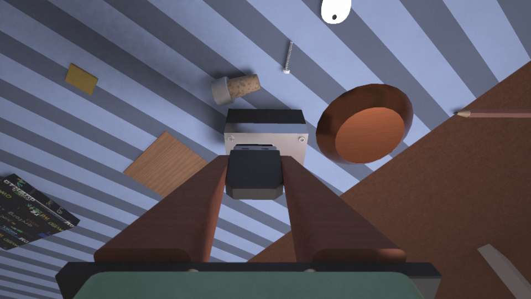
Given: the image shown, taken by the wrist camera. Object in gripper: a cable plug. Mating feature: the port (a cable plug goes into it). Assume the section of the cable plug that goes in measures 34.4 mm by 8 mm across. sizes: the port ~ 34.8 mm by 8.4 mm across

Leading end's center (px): (255, 150)
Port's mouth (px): (254, 147)
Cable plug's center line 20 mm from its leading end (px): (254, 165)
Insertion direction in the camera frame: [-0.01, -0.59, 0.81]
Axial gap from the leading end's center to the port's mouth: 0.025 m
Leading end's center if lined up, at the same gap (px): (253, 165)
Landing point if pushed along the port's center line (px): (255, 133)
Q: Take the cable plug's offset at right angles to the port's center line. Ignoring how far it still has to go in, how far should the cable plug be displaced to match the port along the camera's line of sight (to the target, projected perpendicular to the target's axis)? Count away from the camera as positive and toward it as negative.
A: +16 mm
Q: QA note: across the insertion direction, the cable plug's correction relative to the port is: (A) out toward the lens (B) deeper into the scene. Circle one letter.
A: B
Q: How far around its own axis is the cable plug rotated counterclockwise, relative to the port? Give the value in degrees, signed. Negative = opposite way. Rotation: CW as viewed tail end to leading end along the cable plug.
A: 0
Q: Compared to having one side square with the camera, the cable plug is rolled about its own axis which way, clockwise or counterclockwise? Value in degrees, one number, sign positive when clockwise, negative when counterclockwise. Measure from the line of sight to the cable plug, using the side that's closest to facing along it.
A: -1
